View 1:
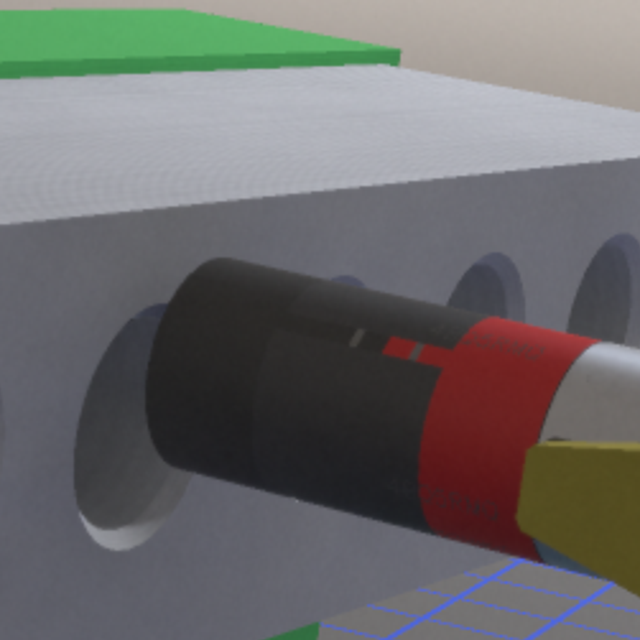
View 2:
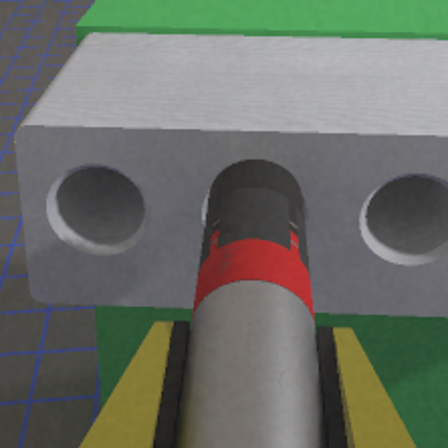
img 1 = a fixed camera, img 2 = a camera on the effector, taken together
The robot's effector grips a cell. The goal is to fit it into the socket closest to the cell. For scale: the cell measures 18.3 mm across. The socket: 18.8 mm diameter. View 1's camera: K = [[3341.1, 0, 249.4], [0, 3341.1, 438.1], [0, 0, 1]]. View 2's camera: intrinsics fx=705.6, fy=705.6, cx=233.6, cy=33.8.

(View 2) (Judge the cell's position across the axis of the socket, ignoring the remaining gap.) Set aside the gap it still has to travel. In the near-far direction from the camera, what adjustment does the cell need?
Move it farther from the camera.

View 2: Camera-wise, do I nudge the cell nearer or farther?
farther
